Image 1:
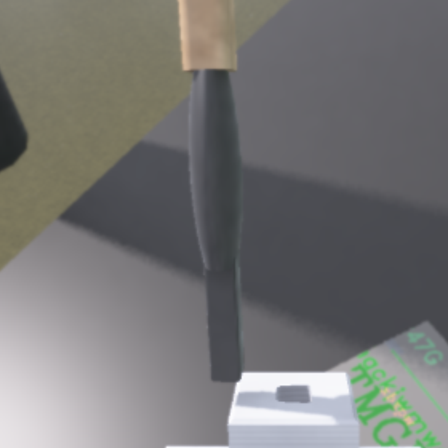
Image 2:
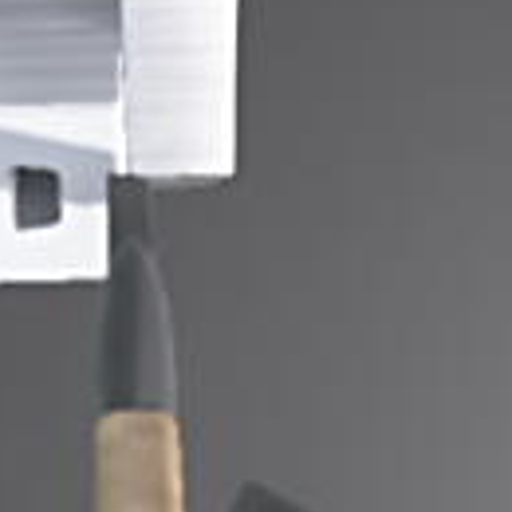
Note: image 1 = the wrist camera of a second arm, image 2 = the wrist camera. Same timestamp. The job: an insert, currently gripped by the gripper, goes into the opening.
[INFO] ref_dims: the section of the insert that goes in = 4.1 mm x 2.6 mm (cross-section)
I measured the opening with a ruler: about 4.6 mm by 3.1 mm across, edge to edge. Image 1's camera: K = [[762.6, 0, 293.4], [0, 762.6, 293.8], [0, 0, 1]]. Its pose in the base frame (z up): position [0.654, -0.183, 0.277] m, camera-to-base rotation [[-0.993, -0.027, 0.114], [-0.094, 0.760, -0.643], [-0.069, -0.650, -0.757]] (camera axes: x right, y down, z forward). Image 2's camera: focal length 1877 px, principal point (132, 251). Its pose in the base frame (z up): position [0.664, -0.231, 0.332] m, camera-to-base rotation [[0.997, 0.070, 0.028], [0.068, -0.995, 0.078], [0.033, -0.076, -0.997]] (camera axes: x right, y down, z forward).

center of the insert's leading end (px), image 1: (227, 374)
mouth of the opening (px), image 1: (293, 393)
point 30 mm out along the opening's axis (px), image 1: (293, 34)
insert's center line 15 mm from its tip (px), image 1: (218, 200)
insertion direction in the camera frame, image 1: [0.00, 0.97, 0.23]
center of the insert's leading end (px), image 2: (129, 200)
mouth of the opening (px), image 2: (35, 198)
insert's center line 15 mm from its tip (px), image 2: (133, 343)
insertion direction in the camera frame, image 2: [0.01, -0.53, 0.85]
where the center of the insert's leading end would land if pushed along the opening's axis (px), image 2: (129, 183)
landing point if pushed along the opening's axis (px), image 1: (228, 396)
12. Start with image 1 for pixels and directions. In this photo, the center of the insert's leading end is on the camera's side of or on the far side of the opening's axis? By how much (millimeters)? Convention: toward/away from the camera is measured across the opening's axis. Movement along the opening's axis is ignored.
0.6 mm to the camera's side
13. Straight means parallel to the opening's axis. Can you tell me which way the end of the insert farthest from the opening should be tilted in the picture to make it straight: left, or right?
Right
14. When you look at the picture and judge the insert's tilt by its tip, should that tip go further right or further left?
The tip should go further left.
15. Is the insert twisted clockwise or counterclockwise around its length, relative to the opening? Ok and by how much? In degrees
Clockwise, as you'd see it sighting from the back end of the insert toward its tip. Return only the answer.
1.0° clockwise
